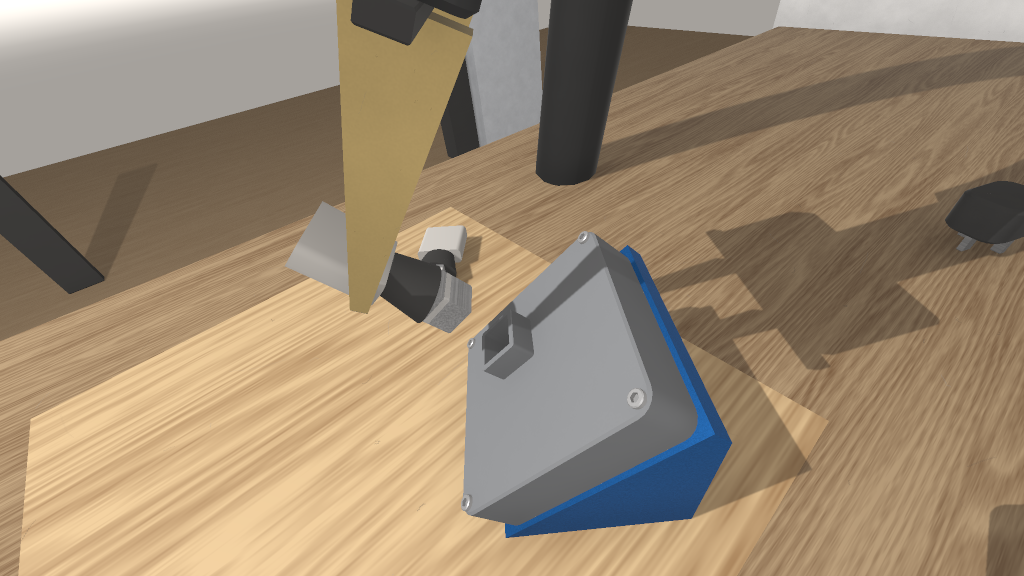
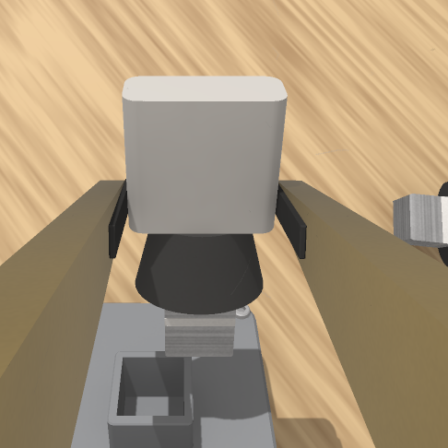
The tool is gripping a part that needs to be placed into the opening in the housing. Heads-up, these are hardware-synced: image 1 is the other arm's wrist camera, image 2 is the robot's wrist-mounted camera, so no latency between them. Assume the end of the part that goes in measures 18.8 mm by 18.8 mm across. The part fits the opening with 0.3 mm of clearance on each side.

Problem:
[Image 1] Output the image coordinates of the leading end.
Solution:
[461, 309]
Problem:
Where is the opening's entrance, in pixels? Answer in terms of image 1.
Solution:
[496, 339]
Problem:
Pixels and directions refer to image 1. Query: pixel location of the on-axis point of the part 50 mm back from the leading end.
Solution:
[368, 263]
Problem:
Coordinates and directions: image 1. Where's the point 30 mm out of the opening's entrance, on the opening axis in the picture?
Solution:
[444, 314]
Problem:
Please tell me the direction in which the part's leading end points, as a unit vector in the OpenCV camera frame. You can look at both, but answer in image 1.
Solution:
[0.77, 0.44, 0.46]
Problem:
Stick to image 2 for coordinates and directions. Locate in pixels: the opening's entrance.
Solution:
[151, 384]
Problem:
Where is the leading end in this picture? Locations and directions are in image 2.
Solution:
[197, 330]
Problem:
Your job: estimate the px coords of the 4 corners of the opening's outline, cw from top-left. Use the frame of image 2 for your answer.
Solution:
[122, 357], [183, 357], [184, 415], [116, 415]
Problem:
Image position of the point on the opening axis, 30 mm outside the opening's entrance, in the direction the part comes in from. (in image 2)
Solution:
[149, 313]
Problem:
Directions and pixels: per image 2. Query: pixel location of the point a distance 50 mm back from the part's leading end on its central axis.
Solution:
[201, 190]
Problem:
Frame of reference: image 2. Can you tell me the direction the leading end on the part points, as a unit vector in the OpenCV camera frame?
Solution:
[0.00, 0.89, 0.46]
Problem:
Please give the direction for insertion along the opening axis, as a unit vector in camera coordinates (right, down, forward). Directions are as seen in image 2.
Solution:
[0.00, 0.89, 0.46]
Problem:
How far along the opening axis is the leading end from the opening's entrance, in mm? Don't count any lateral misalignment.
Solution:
18.1 mm
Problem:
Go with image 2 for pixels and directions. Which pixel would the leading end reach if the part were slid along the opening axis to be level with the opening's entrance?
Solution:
[196, 371]
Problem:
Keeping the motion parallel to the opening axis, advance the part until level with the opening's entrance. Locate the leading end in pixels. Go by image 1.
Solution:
[490, 324]
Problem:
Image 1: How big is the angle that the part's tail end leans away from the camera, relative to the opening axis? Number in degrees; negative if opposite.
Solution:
0
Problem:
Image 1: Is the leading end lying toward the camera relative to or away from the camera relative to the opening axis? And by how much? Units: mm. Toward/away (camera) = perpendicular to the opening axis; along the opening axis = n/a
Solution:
Away, 13.4 mm
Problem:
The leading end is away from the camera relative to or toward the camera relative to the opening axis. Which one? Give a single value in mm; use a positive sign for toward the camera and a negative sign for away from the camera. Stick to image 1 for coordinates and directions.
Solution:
-13.4
